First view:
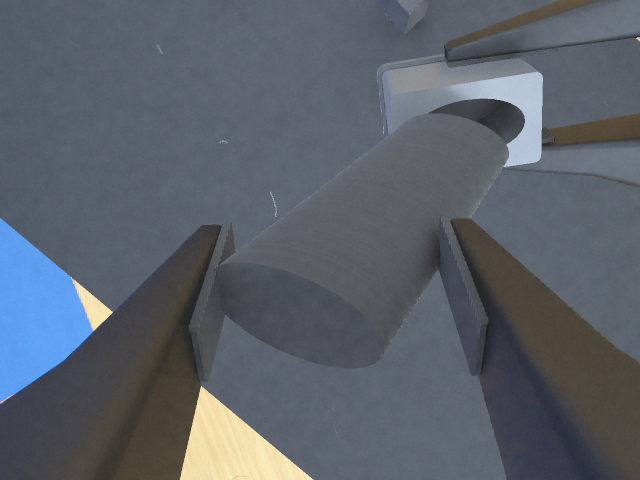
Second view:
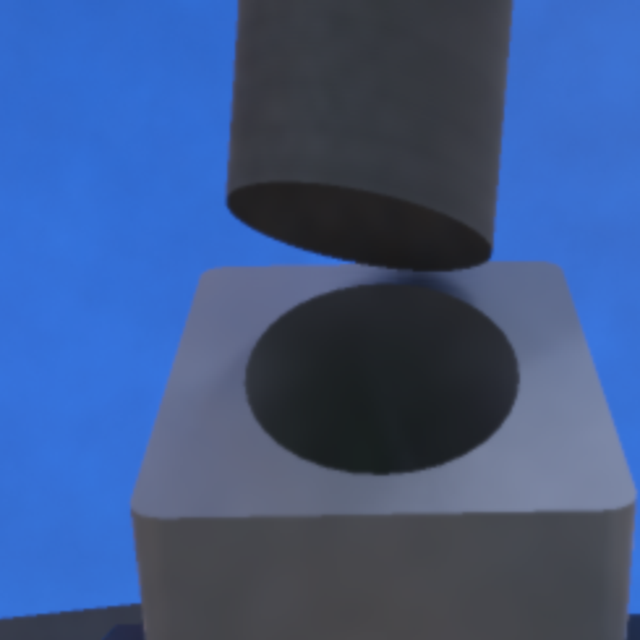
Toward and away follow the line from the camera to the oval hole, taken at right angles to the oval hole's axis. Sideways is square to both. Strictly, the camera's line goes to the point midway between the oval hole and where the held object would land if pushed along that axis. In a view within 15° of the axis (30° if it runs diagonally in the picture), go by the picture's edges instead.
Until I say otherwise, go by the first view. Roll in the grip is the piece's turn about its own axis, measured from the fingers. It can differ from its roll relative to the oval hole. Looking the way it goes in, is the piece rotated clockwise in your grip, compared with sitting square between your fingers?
Yes
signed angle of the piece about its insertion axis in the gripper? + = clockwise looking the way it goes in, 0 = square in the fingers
+9°
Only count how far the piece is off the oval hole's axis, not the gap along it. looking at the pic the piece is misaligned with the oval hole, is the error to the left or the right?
to the left
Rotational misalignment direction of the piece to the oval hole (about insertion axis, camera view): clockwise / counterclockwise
clockwise
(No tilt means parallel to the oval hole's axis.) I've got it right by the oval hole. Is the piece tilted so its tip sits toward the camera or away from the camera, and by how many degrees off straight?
Tip away from the camera, 17°
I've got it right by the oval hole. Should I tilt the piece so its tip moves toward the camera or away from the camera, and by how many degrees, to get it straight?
Tip toward the camera, 17°
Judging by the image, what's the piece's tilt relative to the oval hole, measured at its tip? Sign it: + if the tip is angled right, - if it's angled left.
20°
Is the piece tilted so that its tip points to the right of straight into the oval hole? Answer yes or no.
yes
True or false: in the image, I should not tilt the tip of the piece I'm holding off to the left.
False
